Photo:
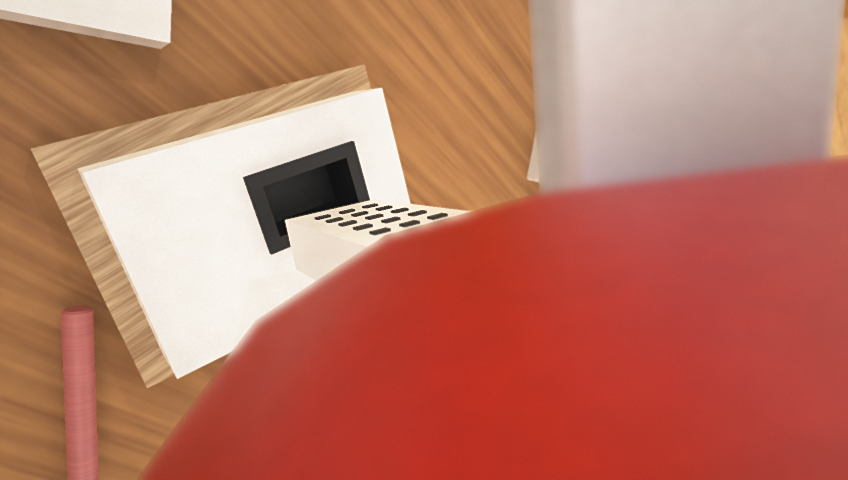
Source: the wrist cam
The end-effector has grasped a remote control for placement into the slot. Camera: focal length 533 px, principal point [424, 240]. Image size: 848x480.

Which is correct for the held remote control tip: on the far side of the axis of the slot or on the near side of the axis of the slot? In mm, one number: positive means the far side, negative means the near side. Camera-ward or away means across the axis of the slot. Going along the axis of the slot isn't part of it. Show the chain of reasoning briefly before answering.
Leading end at [335, 233], slot at [314, 196]
Gap along the axis ≈ 30.6 mm
Pushed straight in, it lands at [304, 222]
Its miss has a component of 2.7 px to the near side
Scale that way ≈ 2.16 px/mm
Offset = 2.7 / 2.16 = 1.2 mm
Answer: -1.2
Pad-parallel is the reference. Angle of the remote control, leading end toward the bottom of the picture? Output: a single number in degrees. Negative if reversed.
+4
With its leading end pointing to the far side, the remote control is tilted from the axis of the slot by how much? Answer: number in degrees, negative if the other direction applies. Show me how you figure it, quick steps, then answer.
If it were straight, the remote control would be seen about 28° from end-on
It's seen about 21° from end-on
Its rear end leans 28 - 21 = 7° to the near side, so its leading end points to the far side
Answer: +7
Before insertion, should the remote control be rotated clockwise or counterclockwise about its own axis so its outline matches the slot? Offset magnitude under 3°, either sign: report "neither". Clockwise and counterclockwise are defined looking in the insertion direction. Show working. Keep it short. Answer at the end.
Across its leading end, its midline runs from [331, 209] to [340, 256]
Matched to the slot, that would run from [328, 210] to [343, 255]
So it's rolled about 7° clockwise
Answer: Counterclockwise
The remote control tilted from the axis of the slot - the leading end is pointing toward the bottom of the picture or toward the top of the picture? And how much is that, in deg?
1° down
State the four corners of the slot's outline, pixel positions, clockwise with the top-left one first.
[262, 186], [346, 157], [359, 204], [280, 236]
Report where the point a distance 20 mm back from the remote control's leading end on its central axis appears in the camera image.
[355, 239]
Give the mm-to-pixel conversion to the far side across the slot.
2.2
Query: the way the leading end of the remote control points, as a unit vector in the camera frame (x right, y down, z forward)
[-0.48, -0.12, 0.87]
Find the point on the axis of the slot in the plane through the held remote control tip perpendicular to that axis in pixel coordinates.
[347, 203]
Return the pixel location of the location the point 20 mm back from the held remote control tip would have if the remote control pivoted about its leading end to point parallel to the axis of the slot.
[361, 241]
